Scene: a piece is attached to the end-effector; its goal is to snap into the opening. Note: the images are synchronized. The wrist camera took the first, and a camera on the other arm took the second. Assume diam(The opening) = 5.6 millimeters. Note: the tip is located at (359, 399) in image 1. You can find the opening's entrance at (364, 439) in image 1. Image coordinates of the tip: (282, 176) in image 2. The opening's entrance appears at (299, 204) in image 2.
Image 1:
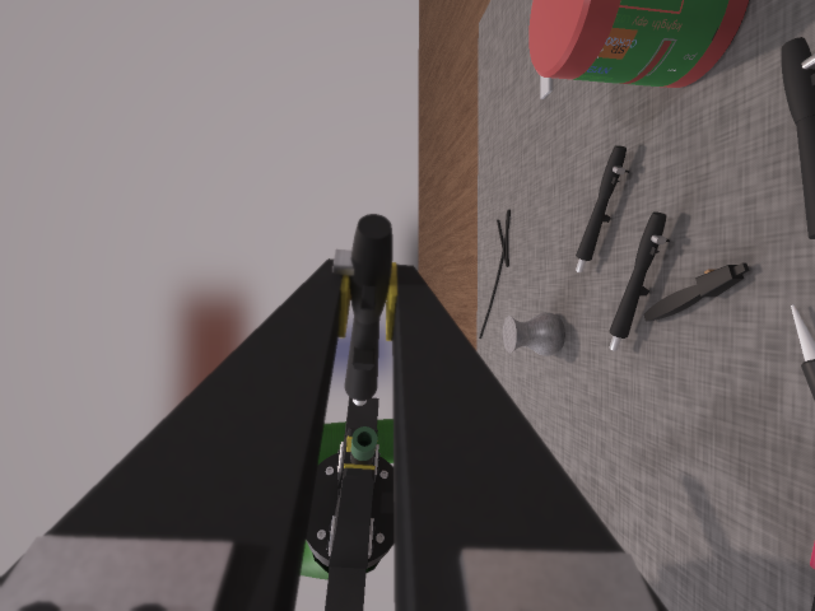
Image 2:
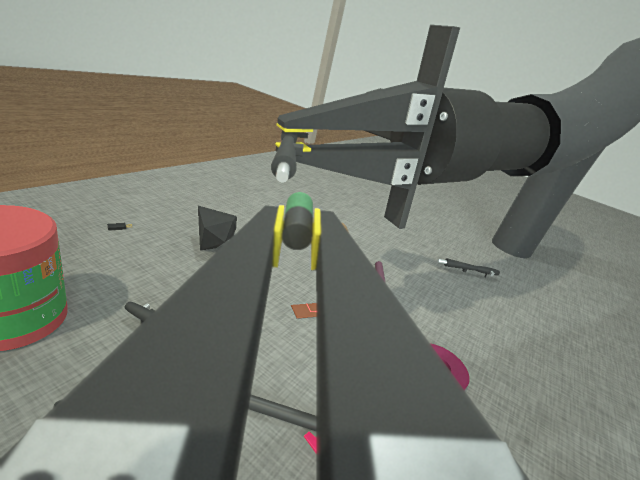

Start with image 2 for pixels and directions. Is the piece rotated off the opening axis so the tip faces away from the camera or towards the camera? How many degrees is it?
0°

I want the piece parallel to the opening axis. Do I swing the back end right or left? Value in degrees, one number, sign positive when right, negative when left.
+1

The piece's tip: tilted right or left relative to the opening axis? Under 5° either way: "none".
none

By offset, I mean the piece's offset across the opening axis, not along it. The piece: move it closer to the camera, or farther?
Farther

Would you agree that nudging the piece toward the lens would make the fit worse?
Yes

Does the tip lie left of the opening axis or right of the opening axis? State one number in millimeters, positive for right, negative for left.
-8
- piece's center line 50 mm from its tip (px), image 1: (366, 320)
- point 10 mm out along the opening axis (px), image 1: (366, 429)
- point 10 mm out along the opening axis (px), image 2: (300, 193)
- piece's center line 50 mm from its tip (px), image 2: (288, 143)
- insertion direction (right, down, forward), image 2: [0.01, 0.49, -0.87]
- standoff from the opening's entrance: 18 mm
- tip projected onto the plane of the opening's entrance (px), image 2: (278, 194)
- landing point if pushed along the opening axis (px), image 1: (358, 417)

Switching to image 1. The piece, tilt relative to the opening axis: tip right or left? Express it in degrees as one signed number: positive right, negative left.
0
